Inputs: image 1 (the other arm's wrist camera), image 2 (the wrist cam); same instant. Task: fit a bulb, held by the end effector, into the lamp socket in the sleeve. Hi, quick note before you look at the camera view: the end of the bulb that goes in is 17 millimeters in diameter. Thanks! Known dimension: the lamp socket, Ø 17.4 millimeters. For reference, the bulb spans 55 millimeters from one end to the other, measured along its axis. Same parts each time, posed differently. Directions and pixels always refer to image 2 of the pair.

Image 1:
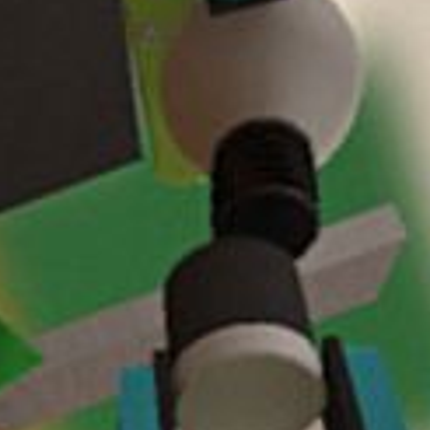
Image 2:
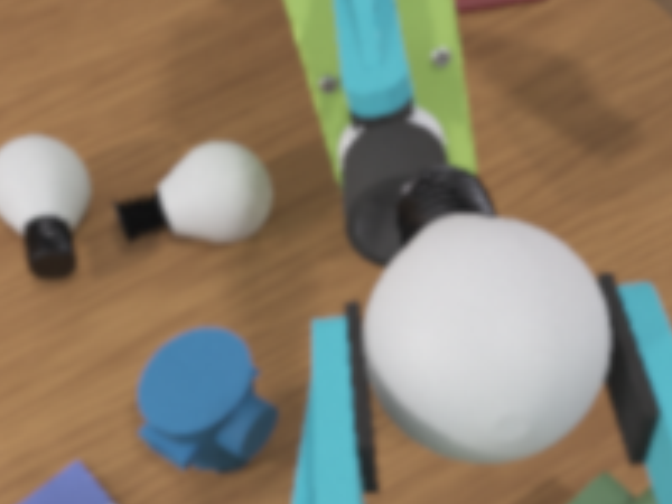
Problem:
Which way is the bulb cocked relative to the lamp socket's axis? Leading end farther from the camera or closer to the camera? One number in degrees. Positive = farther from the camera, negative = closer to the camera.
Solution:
5.6
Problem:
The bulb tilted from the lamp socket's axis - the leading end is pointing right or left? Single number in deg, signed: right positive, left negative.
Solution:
-3.2
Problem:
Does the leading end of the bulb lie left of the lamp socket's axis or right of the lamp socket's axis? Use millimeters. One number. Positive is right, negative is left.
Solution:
7.4
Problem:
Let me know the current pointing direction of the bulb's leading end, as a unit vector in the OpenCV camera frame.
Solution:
[-0.10, -0.70, 0.71]

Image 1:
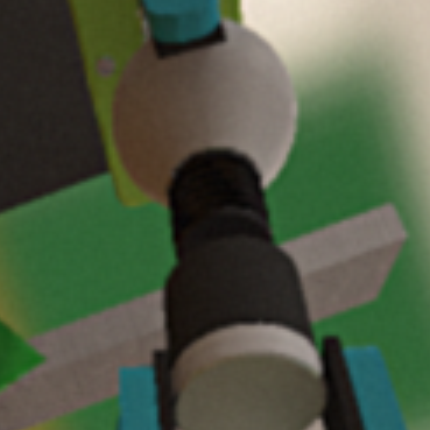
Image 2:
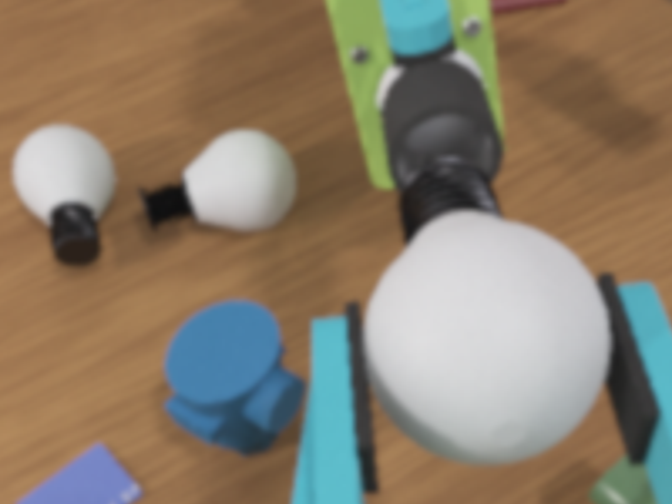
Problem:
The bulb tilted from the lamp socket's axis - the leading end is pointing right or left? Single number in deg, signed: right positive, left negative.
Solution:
-1.7
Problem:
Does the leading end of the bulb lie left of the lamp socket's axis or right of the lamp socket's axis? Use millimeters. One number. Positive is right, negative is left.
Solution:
-1.6
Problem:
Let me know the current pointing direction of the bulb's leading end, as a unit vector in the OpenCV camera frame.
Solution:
[-0.09, -0.74, 0.67]

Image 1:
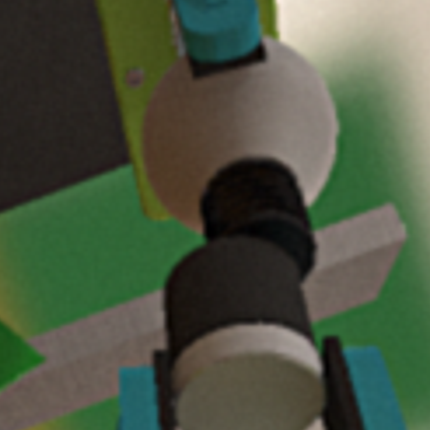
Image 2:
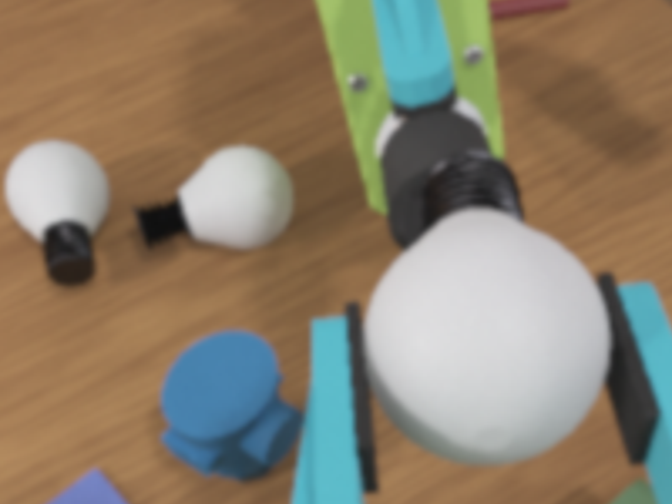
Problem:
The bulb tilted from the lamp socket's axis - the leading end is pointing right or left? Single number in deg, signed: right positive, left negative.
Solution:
5.0
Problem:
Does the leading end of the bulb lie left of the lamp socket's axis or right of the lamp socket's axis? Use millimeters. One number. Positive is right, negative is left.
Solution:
4.9
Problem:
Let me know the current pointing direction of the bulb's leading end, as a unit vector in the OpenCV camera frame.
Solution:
[0.03, -0.76, 0.65]

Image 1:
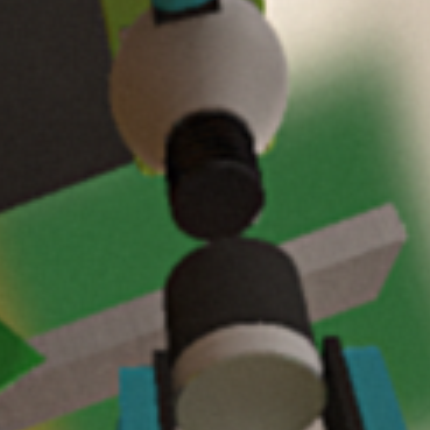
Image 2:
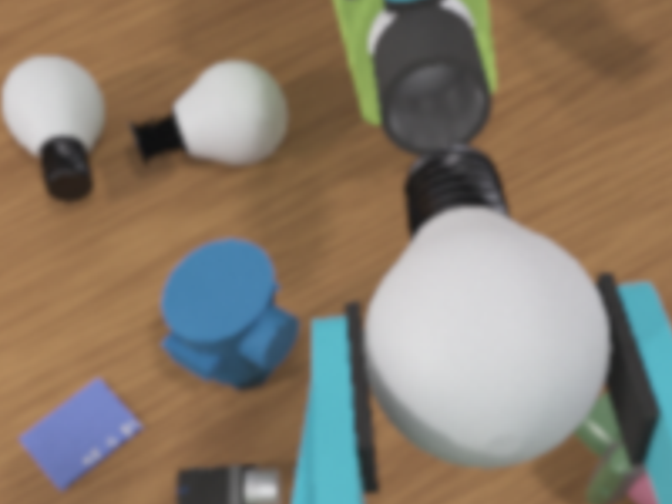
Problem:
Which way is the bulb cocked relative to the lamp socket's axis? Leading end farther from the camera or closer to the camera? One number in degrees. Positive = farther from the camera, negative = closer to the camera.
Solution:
0.0
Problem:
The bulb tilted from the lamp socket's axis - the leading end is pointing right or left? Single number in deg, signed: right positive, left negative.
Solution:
0.0
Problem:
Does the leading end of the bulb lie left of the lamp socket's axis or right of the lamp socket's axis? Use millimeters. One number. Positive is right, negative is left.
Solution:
0.0
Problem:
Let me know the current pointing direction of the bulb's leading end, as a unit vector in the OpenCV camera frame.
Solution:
[-0.07, -0.80, 0.60]
